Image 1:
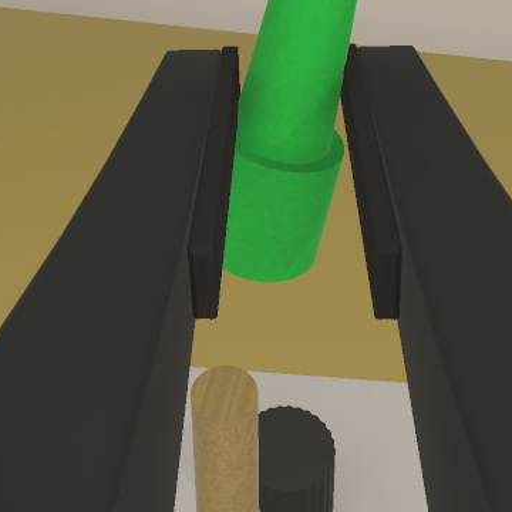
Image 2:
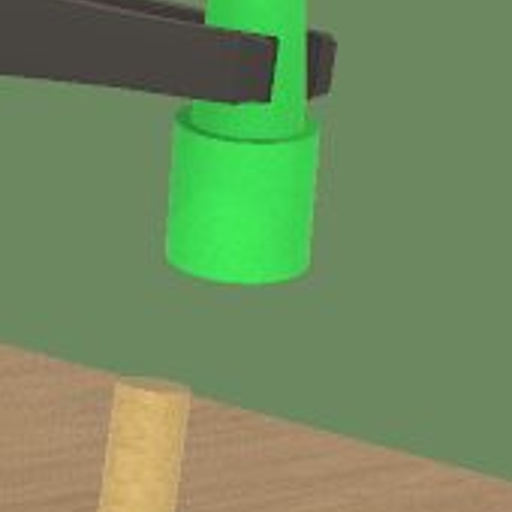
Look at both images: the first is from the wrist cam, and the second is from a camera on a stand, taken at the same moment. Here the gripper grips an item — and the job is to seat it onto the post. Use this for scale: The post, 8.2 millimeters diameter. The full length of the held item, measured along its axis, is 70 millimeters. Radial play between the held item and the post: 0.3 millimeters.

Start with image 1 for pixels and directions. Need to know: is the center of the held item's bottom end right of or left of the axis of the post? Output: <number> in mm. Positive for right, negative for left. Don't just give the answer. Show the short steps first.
Bottom at x=256, y=240, post at x=224, y=392
Gap along the axis ≈ 15.8 mm
Pushed straight on, it lands at x=257, y=338
Its miss has a component of 34.0 px right
Scale that way ≈ 7.88 px/mm
Offset = 34.0 / 7.88 = 4.3 mm
=> 4.3
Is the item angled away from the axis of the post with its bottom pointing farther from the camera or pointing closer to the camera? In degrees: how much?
Farther, 1 deg
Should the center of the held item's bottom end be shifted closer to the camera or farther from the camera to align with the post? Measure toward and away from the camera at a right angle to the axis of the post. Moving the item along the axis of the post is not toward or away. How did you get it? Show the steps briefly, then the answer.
Image 1: bottom at x=256, y=240, post at x=224, y=392
Image 2: bottom at x=236, y=260, post at x=154, y=384
Let g be the gap along the axis, d the offset away from image 1's camera, and s the offset to the right in image 1
s ≈ 4.3 mm
In image 1 it looks 16.7 mm out along the axis: 0.67 g + 0.74 d - 0.02 s = 16.7
In image 2 it looks 14.3 mm out along the axis: 0.98 g - 0.05 d - 0.18 s = 14.3
Solving: g = 15.8 mm, d = 8.4 mm
=> Closer
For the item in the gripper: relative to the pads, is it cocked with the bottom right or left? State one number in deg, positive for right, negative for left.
-13
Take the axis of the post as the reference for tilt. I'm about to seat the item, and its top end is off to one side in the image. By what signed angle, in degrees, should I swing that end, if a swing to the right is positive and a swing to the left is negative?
-11°
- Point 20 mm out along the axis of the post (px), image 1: x=220, y=258
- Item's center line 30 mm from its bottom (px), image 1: x=307, y=21
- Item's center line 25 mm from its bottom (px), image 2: x=254, y=32
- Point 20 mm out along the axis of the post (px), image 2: x=179, y=203
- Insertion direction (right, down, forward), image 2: [-0.14, 0.97, 0.19]
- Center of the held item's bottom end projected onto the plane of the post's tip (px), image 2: x=215, y=405
